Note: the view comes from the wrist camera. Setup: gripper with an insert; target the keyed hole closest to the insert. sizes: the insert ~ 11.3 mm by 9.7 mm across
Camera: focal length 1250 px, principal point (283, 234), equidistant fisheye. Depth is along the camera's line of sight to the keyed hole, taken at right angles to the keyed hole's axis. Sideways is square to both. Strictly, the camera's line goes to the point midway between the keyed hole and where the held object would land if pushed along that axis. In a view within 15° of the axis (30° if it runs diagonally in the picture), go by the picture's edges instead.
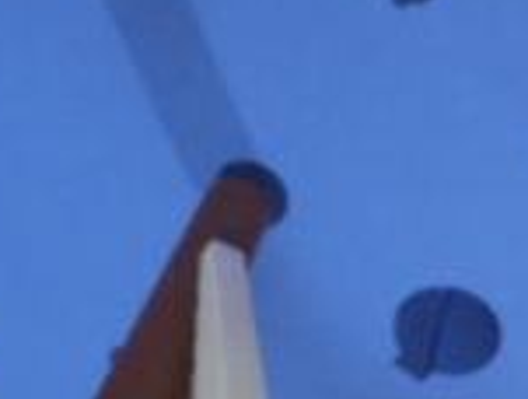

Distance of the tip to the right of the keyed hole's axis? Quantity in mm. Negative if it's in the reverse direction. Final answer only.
-0.6

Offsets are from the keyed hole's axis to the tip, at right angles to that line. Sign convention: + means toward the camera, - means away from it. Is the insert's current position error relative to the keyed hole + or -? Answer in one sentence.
The error is -.
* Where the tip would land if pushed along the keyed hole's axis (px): (242, 199)
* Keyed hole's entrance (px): (249, 196)
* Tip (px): (236, 210)
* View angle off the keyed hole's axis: 35 degrees
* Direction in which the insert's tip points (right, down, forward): [0.22, -0.52, 0.83]
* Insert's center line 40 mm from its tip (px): (145, 396)
